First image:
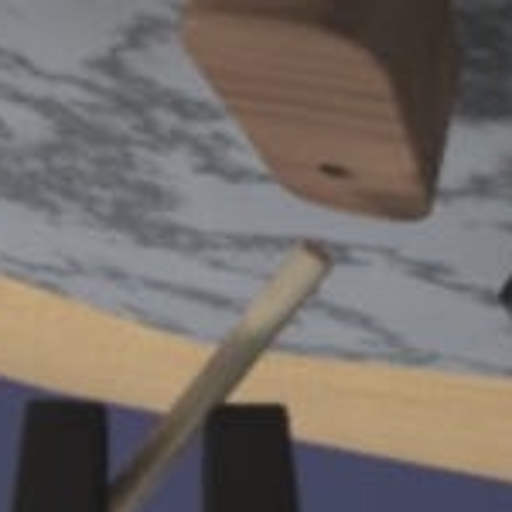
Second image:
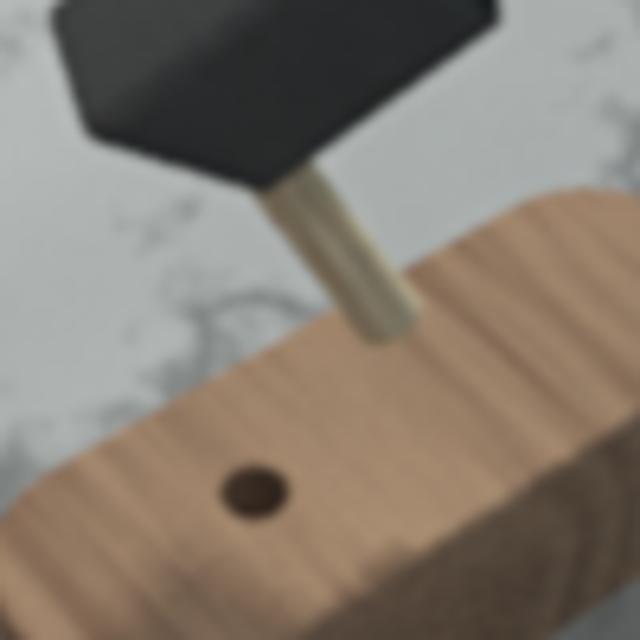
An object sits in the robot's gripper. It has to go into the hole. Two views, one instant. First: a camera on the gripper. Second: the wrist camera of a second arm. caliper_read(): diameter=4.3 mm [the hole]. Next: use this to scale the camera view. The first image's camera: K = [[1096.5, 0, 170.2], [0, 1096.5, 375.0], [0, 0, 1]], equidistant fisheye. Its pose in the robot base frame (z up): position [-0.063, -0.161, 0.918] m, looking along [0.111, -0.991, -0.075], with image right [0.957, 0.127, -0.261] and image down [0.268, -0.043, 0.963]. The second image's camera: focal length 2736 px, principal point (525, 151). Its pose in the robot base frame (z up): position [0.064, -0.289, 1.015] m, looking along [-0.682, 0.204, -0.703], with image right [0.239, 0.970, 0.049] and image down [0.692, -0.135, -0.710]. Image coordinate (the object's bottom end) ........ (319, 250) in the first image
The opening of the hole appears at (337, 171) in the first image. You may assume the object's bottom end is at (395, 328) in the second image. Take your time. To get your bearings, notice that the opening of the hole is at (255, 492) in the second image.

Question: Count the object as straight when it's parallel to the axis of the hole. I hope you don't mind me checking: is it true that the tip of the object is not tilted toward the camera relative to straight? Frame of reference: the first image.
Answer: No

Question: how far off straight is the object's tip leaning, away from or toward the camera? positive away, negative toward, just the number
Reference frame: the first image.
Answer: -27°

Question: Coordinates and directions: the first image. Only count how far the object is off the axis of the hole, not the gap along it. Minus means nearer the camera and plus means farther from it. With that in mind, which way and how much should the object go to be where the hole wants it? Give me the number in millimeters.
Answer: +9.0 mm

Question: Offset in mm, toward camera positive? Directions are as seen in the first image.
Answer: 9.0 mm
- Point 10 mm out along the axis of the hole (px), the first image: (315, 258)
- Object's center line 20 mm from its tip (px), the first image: (204, 396)
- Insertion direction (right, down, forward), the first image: [0.26, -0.96, 0.07]
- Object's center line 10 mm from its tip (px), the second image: (303, 205)
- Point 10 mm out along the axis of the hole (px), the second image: (251, 384)
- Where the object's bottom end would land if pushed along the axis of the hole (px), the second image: (393, 448)
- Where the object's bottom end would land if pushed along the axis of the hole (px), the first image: (345, 147)

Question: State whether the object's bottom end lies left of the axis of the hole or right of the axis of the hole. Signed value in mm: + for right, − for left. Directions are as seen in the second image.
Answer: 8.4

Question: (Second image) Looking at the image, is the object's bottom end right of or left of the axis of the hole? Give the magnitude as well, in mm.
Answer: 8.4 mm right

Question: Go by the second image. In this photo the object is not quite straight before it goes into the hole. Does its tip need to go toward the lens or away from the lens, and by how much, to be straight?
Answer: Away from the lens, 14°
